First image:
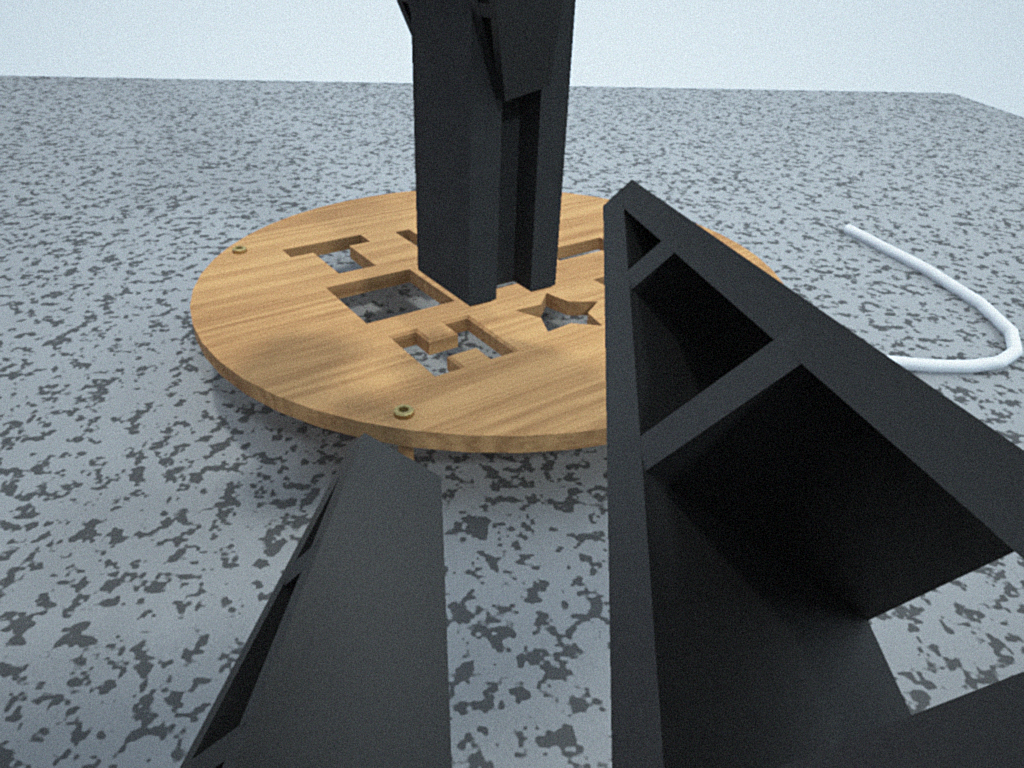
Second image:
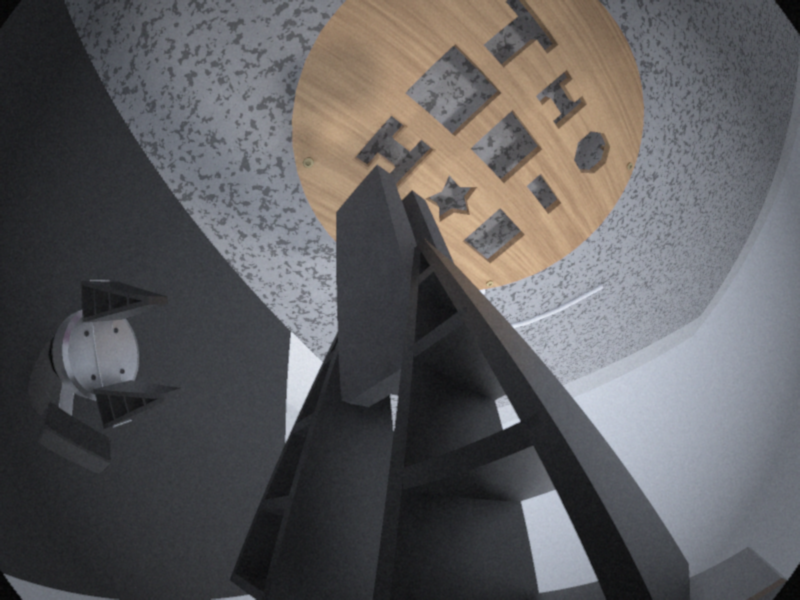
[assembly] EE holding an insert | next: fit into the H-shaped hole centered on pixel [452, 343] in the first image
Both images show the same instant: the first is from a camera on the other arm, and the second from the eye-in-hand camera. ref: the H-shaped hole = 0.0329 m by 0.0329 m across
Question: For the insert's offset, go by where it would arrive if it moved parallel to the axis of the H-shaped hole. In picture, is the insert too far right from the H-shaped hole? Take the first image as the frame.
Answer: Yes

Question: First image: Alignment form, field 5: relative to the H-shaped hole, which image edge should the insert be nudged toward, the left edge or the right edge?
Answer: Left edge

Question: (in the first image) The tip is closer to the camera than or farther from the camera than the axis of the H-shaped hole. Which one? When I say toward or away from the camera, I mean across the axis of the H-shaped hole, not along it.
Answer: Closer

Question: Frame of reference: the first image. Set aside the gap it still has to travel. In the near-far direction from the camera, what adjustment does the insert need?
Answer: Move it farther from the camera.

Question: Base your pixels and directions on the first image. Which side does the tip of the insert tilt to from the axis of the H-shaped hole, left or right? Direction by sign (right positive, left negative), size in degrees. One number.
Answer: -1
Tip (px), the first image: [485, 280]
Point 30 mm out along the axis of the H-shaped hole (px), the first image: [451, 266]
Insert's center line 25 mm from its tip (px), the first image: [487, 205]
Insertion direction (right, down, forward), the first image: [-0.03, 0.86, 0.52]
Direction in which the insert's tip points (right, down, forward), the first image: [-0.04, 0.86, 0.51]
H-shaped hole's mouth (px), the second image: [394, 153]
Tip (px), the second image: [380, 204]
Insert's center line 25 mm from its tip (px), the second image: [387, 231]
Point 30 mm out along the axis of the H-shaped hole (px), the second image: [402, 174]
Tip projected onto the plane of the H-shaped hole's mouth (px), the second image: [375, 178]
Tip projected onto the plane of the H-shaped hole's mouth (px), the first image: [484, 364]

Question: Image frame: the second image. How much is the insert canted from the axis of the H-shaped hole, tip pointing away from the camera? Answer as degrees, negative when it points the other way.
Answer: -1

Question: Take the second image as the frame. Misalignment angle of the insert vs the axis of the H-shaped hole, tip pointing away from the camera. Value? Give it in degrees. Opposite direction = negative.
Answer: -1
